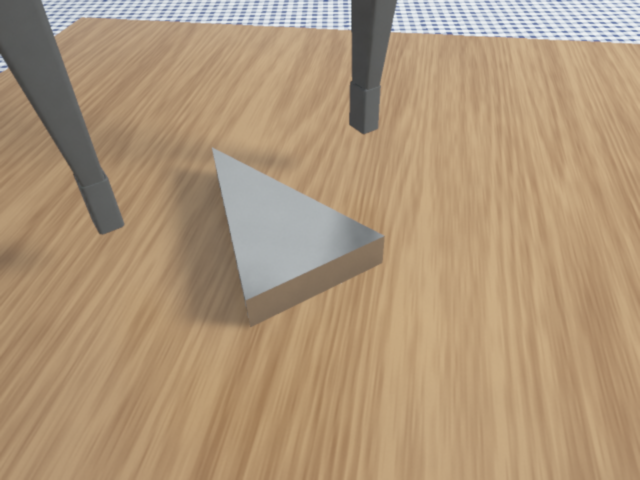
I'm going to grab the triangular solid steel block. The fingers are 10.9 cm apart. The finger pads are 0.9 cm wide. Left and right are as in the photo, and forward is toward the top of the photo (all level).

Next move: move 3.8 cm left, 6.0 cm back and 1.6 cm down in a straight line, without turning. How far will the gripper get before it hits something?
About 4.5 cm
